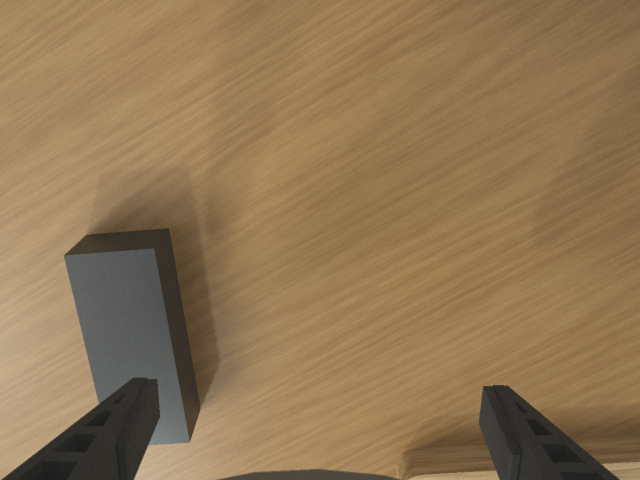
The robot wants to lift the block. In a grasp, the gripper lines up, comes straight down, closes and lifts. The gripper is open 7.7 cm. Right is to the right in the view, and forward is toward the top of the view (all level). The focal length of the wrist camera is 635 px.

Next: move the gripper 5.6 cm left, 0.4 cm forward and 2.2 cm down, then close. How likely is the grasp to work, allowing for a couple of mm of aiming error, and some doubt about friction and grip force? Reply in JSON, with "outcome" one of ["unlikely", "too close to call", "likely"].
{"outcome": "likely"}
